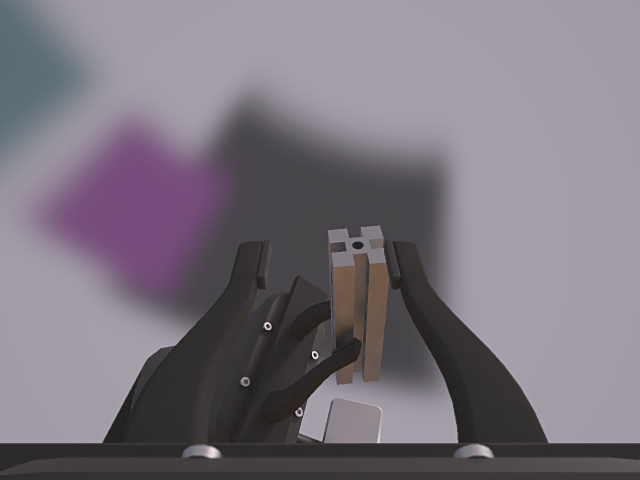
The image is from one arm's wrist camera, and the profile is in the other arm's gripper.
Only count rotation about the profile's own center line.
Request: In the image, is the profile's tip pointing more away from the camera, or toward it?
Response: toward
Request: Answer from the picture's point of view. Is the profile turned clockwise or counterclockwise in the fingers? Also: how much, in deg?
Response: 18.4° counterclockwise
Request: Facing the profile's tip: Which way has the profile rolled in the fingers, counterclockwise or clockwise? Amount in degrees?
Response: 18.4° counterclockwise
